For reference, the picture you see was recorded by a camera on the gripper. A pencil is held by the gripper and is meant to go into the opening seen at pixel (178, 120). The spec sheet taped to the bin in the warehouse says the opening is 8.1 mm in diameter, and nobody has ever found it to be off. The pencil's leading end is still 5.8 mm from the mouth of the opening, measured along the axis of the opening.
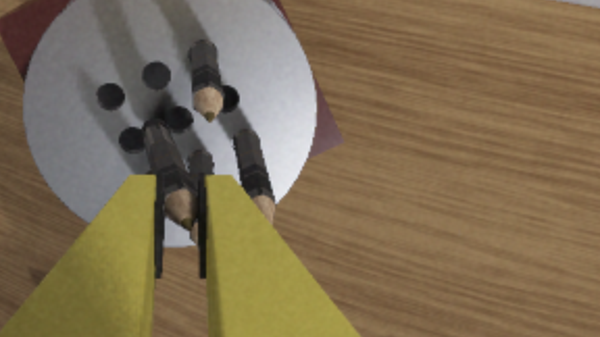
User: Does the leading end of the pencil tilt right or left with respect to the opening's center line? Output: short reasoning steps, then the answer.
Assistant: Leading end at x=154, y=130
50 mm back along its center line: x=170, y=175
If it were straight, that would be at x=146, y=204
The difference has a component of 21.8 px right
At about 4.76 px/mm, that's 21.8 / 4.76 = 4.6 mm
Its tail end leans asin(4.6 / 50) = 5° that way, so its leading end points left
Final answer: Left
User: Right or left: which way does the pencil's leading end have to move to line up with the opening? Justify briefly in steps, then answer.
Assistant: Leading end at x=154, y=130, opening at x=178, y=120
Gap along the axis ≈ 5.8 mm
Pushed straight in, it lands at x=155, y=124
Its miss has a component of 23.2 px left
Scale that way ≈ 3.62 px/mm
Offset = 23.2 / 3.62 = 6.4 mm
Final answer: Right
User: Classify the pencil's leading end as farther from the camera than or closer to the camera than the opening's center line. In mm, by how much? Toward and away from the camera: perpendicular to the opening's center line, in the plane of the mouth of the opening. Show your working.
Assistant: Leading end at x=154, y=130, opening at x=178, y=120
Gap along the axis ≈ 5.8 mm
Pushed straight in, it lands at x=155, y=124
Its miss has a component of 5.5 px farther from the camera
Scale that way ≈ 3.43 px/mm
Offset = 5.5 / 3.43 = 1.6 mm
Final answer: Farther, 1.6 mm
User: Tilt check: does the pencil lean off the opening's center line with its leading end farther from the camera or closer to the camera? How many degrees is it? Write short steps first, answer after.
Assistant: If it were straight, the pencil would be seen about 19° from end-on
It's seen about 11° from end-on
Its tail end leans 19 - 11 = 8° closer to the camera, so its leading end points farther from the camera
Final answer: Farther, 8 degrees
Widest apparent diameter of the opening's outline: 29 px
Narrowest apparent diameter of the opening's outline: 27 px
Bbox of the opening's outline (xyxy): [164, 106, 193, 133]
